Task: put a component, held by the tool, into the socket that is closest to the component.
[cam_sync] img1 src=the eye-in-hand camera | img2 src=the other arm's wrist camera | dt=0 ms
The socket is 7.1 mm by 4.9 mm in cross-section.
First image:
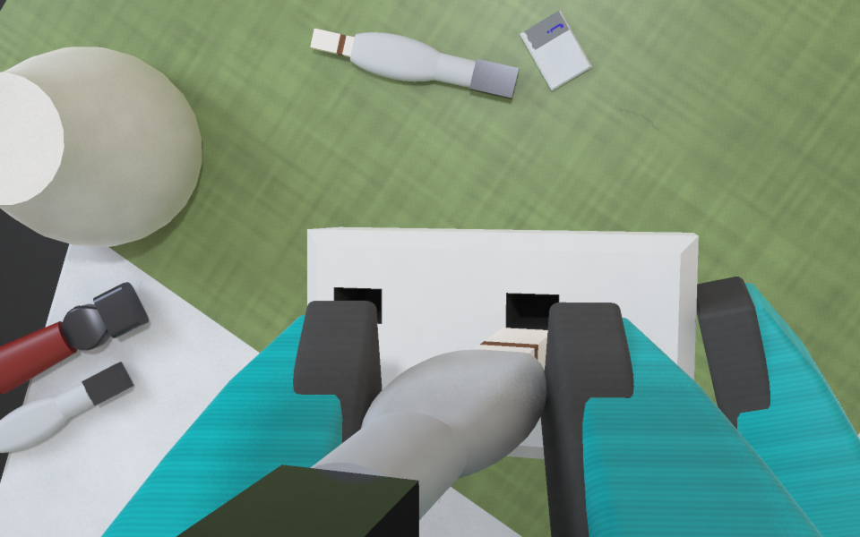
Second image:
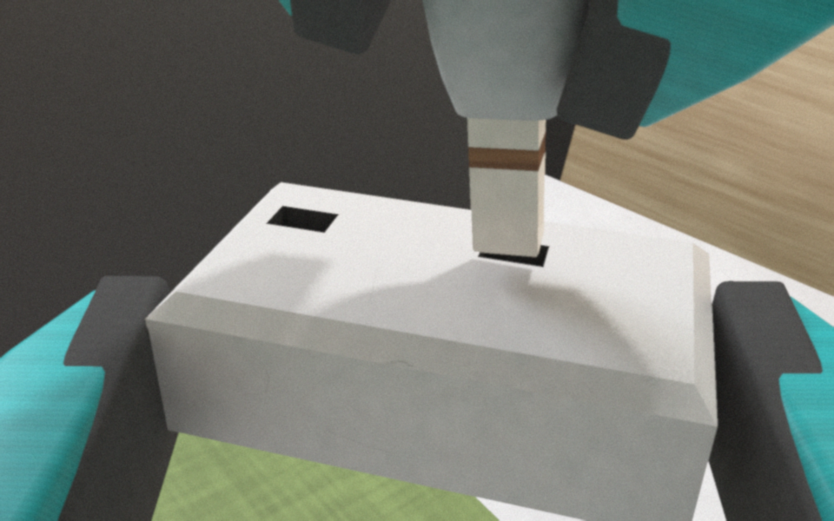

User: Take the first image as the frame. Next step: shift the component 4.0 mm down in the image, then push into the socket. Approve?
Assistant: Not yet. That move goes the wrong way. Swing the component's rear end 5° right and 3° up in the image, pivoting on its tip. Shift the component 4.0 mm up in the image. Then push it straight in.
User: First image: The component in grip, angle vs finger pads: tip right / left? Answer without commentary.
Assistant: Right
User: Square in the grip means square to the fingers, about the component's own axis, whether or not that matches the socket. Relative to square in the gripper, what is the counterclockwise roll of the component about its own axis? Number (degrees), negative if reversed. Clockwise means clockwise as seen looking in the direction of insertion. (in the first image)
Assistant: 0
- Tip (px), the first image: (527, 345)
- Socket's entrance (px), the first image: (532, 312)
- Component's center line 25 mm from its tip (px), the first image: (476, 392)
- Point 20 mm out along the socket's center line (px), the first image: (509, 332)
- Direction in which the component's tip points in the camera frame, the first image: [0.32, -0.12, 0.94]
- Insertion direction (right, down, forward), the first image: [0.24, -0.07, 0.97]
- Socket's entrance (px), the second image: (514, 251)
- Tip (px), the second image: (508, 243)
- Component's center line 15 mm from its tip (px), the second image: (506, 106)
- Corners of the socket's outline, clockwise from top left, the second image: (486, 236), (549, 245), (543, 267), (477, 257)
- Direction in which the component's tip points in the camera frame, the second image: [0.07, 0.85, 0.52]
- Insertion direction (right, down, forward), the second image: [-0.03, 0.86, 0.50]
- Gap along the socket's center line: 3.1 mm
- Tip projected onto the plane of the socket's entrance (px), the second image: (506, 269)
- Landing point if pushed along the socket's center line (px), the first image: (530, 341)
